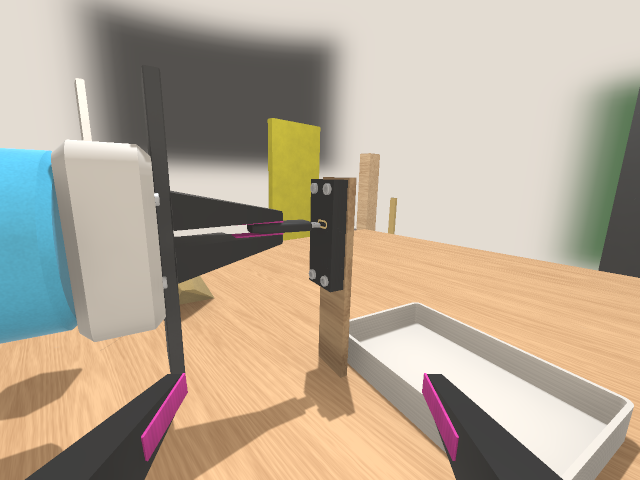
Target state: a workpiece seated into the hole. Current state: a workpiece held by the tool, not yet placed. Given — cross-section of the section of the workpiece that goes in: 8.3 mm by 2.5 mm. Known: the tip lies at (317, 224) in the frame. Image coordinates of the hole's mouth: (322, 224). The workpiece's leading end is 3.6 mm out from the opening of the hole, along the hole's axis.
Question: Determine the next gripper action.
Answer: It's lined up and straight, so push it straight in.

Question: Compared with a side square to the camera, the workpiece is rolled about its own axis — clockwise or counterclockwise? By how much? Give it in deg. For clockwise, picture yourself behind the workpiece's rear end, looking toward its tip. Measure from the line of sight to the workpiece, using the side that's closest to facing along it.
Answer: Unclear from this view: somewhere between 16° clockwise and 16° counterclockwise. A closer look or another angle would help.
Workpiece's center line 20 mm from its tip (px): (286, 226)
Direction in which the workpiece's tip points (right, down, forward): [0.86, -0.08, 0.51]
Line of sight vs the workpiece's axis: 60°
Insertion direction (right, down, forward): [0.86, -0.08, 0.51]
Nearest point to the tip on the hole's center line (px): (317, 224)
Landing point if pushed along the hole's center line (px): (322, 224)
